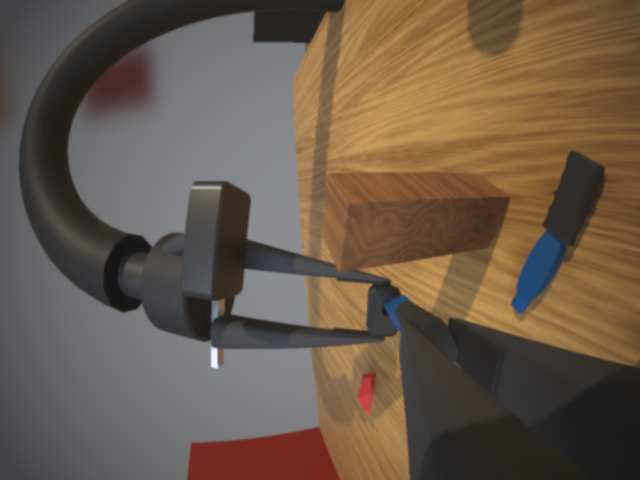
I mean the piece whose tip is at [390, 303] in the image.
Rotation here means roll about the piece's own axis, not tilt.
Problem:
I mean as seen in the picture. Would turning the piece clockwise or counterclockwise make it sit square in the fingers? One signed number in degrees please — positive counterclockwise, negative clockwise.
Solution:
-30

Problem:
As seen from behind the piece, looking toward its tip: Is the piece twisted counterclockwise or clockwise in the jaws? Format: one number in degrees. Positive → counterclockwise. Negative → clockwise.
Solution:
30

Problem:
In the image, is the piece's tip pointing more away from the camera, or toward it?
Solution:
Away

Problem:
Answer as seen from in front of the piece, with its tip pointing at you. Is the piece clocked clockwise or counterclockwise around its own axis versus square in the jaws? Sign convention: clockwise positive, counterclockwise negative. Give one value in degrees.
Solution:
30

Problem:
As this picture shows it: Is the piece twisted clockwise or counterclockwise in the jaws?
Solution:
Counterclockwise
